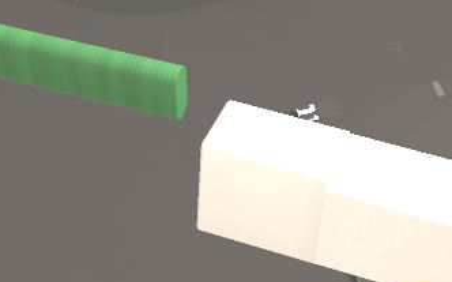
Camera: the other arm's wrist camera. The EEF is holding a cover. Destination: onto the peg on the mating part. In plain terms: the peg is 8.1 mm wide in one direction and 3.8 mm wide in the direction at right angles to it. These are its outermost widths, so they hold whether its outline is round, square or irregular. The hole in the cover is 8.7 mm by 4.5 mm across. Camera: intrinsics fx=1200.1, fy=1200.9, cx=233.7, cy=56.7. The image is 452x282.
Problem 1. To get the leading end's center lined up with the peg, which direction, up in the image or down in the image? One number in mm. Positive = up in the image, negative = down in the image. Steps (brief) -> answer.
Leading end at (212, 164), peg at (181, 93)
Gap along the axis ≈ 4.8 mm
Pushed straight on, it lands at (176, 155)
Its miss has a component of 61.8 px down in the image
Scale that way ≈ 8.05 px/mm
Offset = 61.8 / 8.05 = 7.7 mm
Final answer: 7.7
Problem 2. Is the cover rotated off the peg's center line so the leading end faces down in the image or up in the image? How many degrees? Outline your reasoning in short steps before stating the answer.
Leading end at (212, 164)
20 mm back along its center line: (366, 207)
If it were straight, that would be at (368, 202)
The difference has a component of 5.0 px down in the image
At about 8.27 px/mm, that's 5.0 / 8.27 = 0.6 mm
Its tail end leans asin(0.6 / 20) = 2° that way, so its leading end points up in the image
Final answer: Up, 2°
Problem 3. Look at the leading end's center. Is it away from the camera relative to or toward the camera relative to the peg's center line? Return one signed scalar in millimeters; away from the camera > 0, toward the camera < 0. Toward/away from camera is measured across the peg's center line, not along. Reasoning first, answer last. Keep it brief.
Leading end at (212, 164), peg at (181, 93)
Gap along the axis ≈ 4.8 mm
Pushed straight on, it lands at (176, 155)
Its miss has a component of 9.6 px away from the camera
Scale that way ≈ 2.05 px/mm
Offset = 9.6 / 2.05 = 4.7 mm
Final answer: 4.7
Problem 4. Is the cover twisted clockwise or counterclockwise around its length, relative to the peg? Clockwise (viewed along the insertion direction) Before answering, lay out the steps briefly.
Across its leading end, its midline runs from (209, 206) to (215, 119)
Matched to the peg, that would run from (213, 199) to (211, 127)
So it's rolled about 11° clockwise
Final answer: Clockwise
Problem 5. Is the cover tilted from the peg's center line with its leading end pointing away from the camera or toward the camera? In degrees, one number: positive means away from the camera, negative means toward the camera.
1
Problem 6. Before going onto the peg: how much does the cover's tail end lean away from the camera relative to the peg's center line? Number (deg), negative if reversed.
-1
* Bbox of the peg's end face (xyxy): [175, 66, 187, 119]
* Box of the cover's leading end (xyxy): [195, 97, 229, 231]
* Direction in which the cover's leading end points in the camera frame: [-0.94, -0.24, 0.25]
